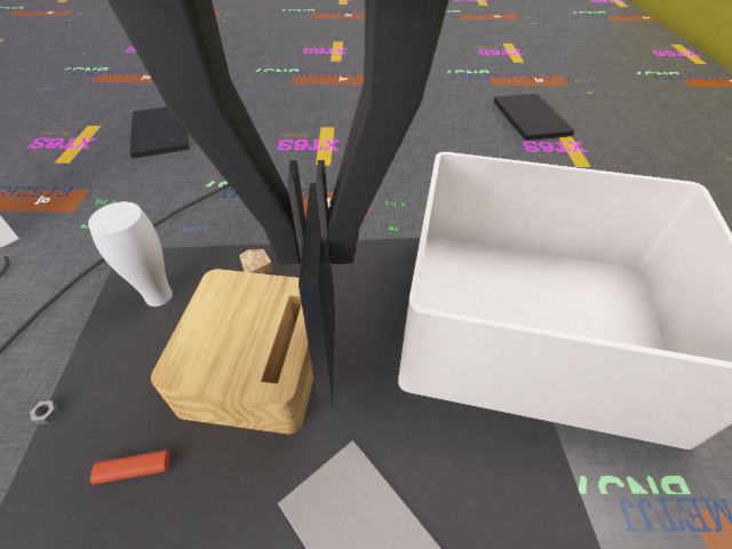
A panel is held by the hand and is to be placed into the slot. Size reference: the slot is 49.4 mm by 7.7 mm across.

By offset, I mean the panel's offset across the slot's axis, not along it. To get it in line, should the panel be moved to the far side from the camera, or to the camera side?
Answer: To the far side from the camera, 18 mm.
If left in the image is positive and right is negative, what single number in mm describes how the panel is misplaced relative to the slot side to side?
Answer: -18 mm
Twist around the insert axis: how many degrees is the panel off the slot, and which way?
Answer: 8.9°, counterclockwise
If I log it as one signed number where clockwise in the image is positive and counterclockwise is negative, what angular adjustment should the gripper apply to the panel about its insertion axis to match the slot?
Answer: 8.9°
